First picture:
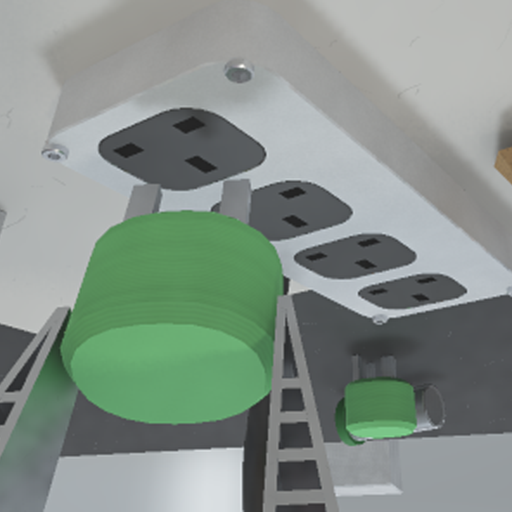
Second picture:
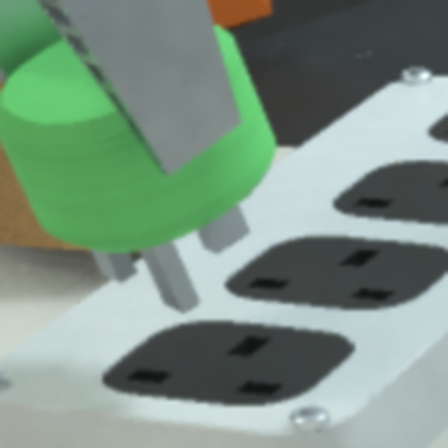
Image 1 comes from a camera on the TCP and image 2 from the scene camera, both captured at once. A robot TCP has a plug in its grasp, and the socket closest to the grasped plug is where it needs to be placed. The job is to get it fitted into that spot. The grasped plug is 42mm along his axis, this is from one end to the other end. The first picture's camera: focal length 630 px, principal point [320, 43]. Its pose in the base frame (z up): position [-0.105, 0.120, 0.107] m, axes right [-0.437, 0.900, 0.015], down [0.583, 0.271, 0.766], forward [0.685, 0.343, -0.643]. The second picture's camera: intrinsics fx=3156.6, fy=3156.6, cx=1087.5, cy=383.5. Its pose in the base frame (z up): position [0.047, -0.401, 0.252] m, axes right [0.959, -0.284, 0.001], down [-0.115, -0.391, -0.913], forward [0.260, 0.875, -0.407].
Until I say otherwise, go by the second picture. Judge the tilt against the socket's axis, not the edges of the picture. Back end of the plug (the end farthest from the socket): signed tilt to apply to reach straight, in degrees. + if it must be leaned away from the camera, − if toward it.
7°
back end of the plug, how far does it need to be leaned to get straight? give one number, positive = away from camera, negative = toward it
+7°
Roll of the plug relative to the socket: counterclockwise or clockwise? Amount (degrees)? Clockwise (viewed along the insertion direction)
Clockwise, 31 degrees
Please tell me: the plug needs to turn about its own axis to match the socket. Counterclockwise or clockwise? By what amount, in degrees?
Counterclockwise, 31 degrees
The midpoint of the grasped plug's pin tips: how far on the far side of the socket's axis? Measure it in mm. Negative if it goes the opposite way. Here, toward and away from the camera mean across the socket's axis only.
5.5
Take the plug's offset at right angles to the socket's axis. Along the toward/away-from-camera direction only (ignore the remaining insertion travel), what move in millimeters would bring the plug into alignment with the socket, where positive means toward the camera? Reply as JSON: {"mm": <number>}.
{"mm": 5.5}
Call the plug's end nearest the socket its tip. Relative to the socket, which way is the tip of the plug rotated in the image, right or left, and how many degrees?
Right, 15 degrees
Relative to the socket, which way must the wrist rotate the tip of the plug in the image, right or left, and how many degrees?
Left, 15 degrees
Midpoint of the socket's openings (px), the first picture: [182, 153]
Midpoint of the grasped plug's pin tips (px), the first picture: [199, 212]
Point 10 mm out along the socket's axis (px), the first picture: [178, 186]
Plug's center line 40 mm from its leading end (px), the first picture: [171, 367]
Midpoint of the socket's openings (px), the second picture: [229, 361]
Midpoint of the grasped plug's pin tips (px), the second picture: [195, 263]
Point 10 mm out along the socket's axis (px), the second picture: [223, 311]
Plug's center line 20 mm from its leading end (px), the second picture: [154, 171]
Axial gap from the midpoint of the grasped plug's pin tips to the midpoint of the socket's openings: 17.9 mm
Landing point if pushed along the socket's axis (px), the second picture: [206, 353]
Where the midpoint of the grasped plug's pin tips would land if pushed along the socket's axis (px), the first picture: [206, 150]
